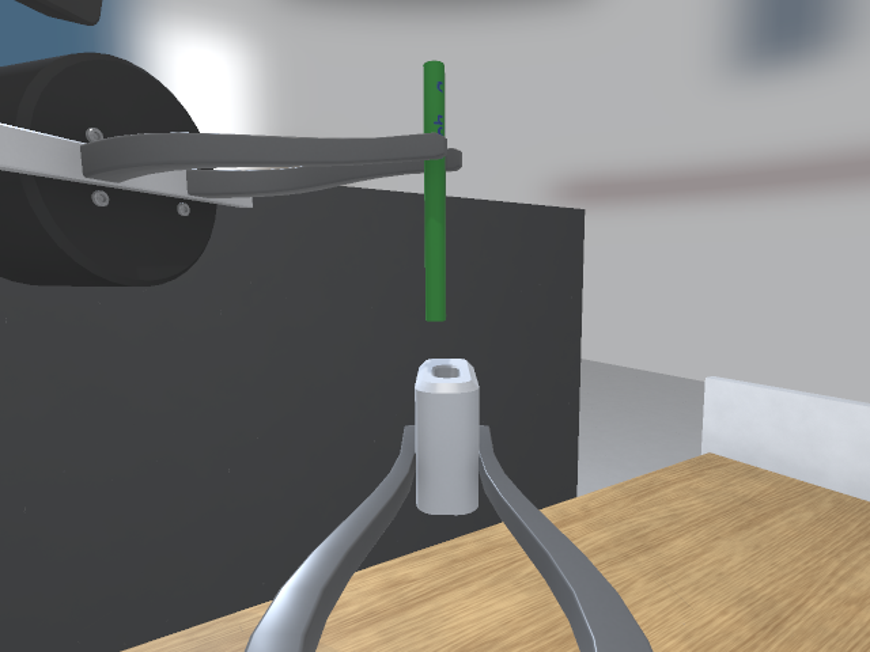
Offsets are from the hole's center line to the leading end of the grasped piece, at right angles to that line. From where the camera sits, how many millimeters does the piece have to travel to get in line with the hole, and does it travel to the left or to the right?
3.2 mm, to the right

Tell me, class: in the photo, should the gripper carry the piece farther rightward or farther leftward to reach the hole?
It should carry it farther rightward.
